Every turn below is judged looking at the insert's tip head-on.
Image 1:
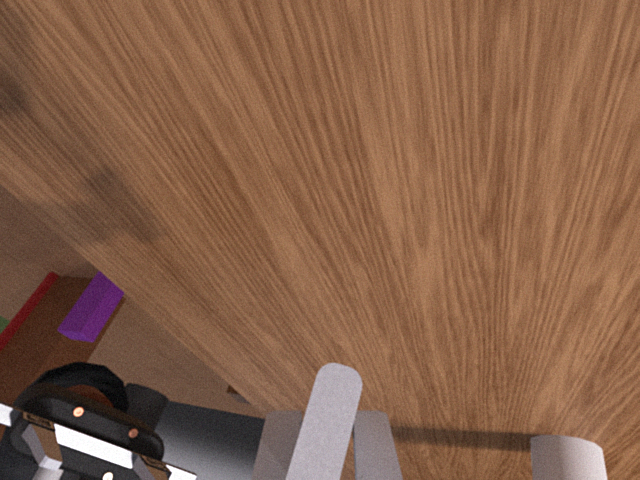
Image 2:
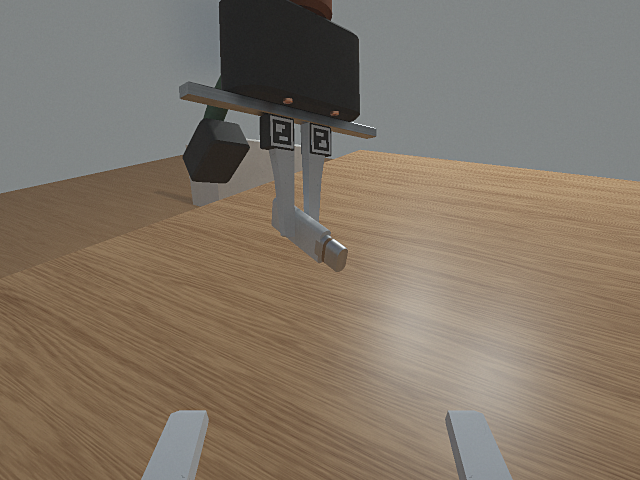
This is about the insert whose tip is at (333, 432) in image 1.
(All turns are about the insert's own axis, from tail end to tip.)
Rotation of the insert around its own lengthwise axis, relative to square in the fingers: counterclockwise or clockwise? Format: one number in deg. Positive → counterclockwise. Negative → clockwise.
17
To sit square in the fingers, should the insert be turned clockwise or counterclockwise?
clockwise
